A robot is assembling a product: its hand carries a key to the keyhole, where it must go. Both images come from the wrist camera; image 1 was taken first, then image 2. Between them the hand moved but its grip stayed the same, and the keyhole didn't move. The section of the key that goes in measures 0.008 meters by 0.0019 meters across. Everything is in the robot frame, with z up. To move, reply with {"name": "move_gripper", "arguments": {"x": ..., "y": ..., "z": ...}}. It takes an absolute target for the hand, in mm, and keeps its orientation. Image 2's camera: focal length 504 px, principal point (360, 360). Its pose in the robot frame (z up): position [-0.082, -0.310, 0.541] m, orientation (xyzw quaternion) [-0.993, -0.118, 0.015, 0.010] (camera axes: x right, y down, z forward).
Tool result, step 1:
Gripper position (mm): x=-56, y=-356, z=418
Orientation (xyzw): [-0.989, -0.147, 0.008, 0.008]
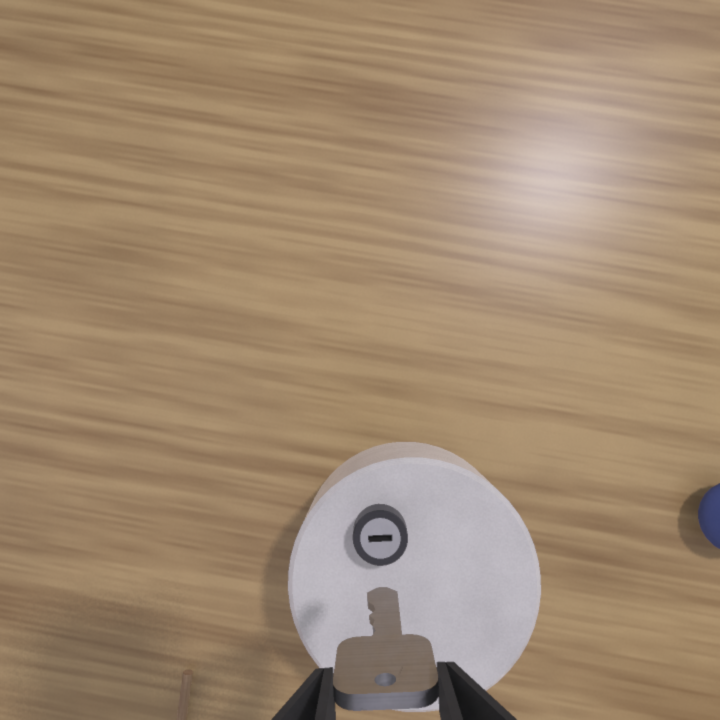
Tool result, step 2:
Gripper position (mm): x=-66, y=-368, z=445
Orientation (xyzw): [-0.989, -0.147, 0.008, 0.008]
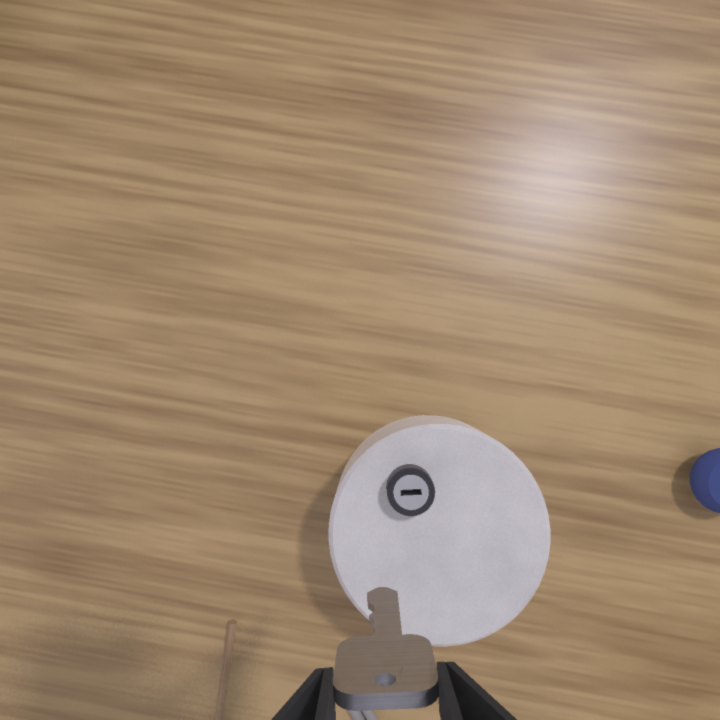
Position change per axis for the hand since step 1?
x=-10, y=-12, z=27

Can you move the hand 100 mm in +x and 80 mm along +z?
{"name": "move_gripper", "arguments": {"x": 34, "y": -368, "z": 525}}
